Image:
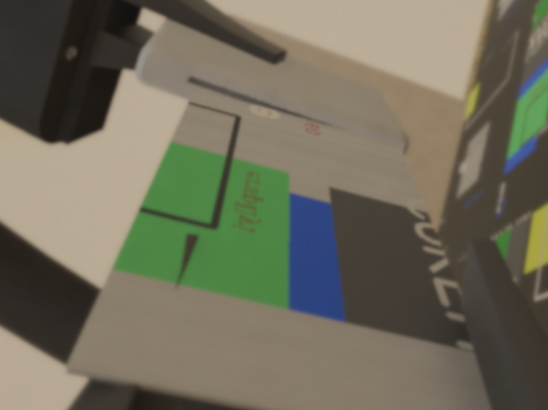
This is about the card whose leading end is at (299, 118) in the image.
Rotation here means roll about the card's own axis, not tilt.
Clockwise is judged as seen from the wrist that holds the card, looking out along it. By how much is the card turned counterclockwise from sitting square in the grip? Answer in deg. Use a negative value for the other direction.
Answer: -18
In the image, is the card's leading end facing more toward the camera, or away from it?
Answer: Away
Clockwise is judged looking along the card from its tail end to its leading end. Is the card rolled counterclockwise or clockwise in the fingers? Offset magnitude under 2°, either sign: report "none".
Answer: Clockwise
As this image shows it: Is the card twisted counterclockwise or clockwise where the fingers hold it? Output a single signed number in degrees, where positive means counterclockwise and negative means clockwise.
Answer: -18
